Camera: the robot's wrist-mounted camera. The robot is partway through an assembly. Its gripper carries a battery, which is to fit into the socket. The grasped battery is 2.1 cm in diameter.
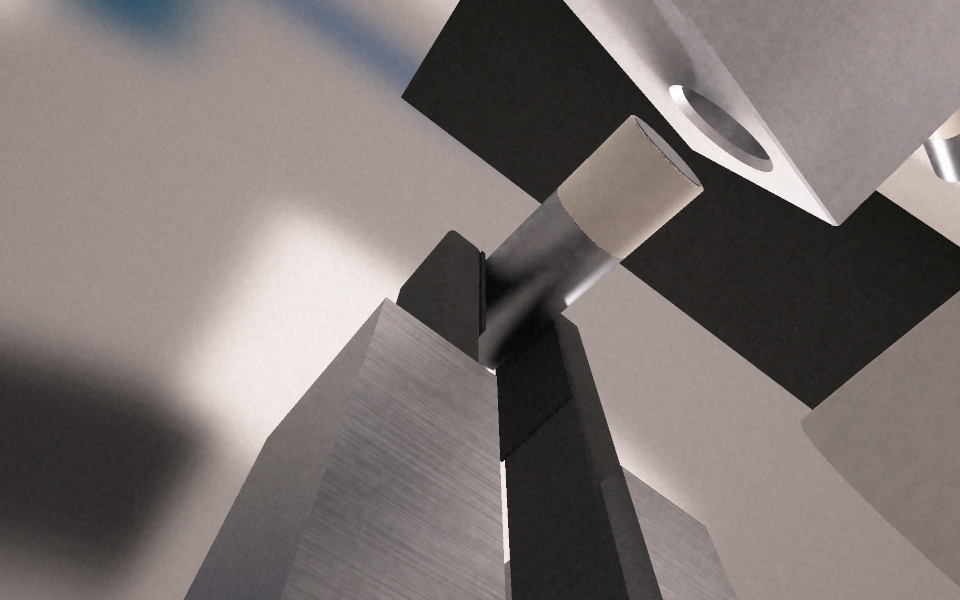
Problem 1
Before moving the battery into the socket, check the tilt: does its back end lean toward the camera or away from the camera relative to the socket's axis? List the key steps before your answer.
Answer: If it were straight, the battery would be seen about 82° from end-on
It's seen about 95° from end-on
Its back end leans 95 - 82 = 13° away from the camera, so its tip points toward the camera
So: away
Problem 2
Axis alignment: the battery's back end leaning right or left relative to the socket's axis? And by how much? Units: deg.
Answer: left, 6 deg
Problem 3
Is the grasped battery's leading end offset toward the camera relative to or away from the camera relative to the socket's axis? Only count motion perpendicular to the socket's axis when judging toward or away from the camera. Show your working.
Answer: Tip at [668, 151], socket at [719, 129]
Gap along the axis ≈ 8.8 mm
Pushed straight in, it lands at [700, 115]
Its miss has a component of 1.7 px away from the camera
Scale that way ≈ 1.21 px/mm
Offset = 1.7 / 1.21 = 1.4 mm
So: away
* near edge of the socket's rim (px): [730, 119]
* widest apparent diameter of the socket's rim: 114 px
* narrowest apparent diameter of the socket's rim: 27 px
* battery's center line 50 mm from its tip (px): [503, 303]
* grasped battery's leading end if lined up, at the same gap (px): [686, 165]
